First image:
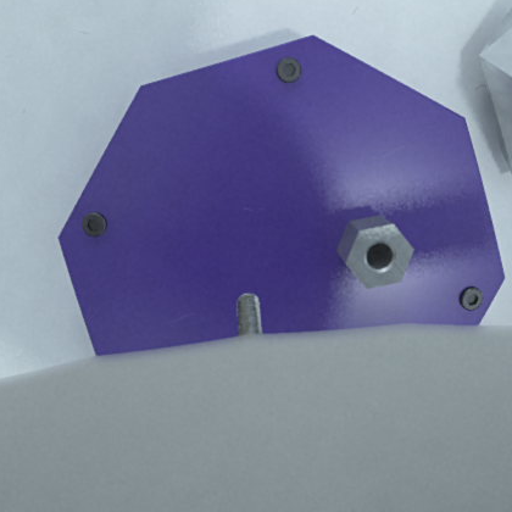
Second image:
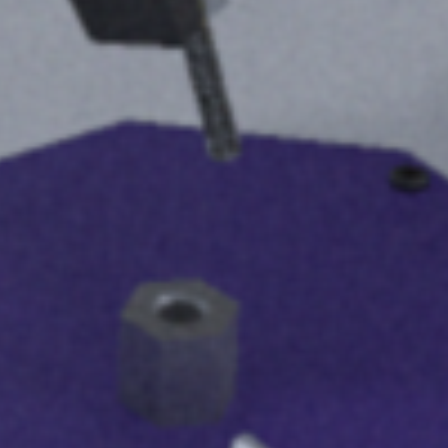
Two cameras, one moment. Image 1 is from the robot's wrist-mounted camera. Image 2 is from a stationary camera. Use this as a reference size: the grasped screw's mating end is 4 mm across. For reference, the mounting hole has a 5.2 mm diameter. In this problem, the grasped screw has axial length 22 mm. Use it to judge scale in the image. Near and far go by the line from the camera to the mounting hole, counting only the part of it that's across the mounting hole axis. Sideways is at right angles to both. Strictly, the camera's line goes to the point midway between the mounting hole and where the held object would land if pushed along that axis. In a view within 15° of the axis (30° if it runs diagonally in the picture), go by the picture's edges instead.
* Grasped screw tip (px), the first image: (248, 301)
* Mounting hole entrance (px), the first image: (380, 256)
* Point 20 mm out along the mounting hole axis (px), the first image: (407, 283)
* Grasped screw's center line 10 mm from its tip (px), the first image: (249, 333)
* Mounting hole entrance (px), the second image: (179, 309)
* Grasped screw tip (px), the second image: (226, 154)
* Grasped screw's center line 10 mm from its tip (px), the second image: (206, 77)
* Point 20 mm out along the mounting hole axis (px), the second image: (184, 151)
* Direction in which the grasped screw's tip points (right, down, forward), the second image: [0.26, 0.89, 0.37]
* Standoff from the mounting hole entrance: 0.55 cm
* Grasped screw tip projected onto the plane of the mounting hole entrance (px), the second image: (224, 195)
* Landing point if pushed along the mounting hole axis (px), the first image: (248, 293)
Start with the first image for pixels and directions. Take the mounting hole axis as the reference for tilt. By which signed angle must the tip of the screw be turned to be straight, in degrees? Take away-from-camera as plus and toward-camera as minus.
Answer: +15°
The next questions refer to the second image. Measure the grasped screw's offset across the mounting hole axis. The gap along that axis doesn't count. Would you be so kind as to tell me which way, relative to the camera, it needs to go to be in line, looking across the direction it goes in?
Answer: Toward the camera
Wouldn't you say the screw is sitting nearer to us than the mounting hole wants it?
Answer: No
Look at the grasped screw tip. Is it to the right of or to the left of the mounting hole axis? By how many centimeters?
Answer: Right, 0.47 cm
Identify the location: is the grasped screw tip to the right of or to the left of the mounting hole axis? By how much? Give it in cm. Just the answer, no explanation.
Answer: Right, 0.47 cm
